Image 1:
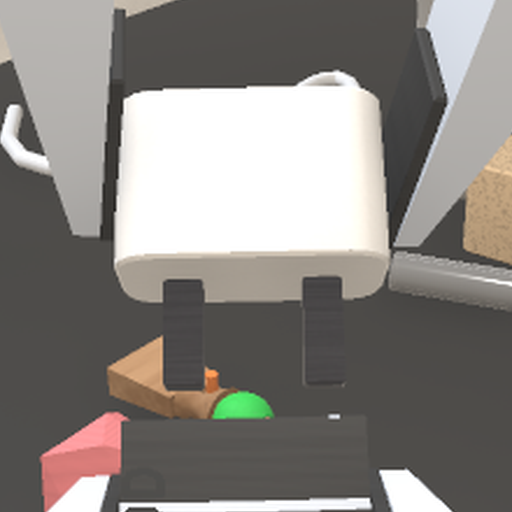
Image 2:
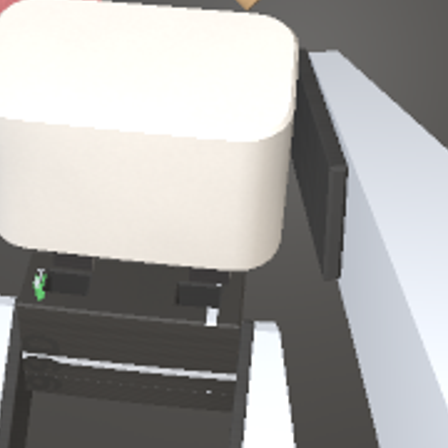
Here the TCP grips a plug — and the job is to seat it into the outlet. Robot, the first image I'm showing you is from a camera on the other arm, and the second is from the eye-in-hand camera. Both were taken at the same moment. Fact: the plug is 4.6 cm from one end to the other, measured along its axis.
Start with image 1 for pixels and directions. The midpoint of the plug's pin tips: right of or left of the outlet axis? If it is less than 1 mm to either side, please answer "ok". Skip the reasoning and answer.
Right
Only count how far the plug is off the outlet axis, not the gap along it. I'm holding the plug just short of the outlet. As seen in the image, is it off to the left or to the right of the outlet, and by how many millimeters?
To the right, 1.8 mm
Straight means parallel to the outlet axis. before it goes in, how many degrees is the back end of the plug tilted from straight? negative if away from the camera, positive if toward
+5°
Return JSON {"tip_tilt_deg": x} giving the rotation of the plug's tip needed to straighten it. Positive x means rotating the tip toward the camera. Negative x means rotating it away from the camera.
{"tip_tilt_deg": 5}
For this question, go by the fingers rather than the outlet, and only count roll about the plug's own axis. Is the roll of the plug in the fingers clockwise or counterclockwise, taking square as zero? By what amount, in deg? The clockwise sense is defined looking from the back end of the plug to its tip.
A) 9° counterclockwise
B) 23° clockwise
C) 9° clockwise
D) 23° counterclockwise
C
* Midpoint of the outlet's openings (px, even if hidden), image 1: [243, 428]
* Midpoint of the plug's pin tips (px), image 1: [254, 388]
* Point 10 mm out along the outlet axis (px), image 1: [242, 366]
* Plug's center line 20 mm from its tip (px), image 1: [252, 266]
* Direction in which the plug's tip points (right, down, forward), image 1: [0.01, 0.96, -0.28]
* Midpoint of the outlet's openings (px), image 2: [132, 288]
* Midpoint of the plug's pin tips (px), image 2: [142, 268]
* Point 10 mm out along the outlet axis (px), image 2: [131, 247]
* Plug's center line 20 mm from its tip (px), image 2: [140, 187]
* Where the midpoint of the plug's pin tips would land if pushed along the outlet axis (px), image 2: [142, 293]
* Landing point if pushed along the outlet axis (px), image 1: [255, 426]
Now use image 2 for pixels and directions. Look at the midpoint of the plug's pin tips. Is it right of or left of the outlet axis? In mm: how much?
1.7 mm right
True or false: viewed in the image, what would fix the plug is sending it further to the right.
False
